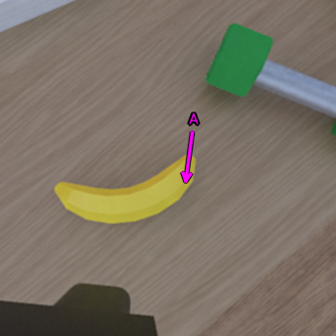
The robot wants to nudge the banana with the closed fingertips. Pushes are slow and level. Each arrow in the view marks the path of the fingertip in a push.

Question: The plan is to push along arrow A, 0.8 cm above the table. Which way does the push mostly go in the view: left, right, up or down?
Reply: down

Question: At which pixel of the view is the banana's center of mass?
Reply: [130, 196]

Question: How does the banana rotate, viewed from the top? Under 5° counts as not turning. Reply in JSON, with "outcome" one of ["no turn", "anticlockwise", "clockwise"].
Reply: {"outcome": "clockwise"}
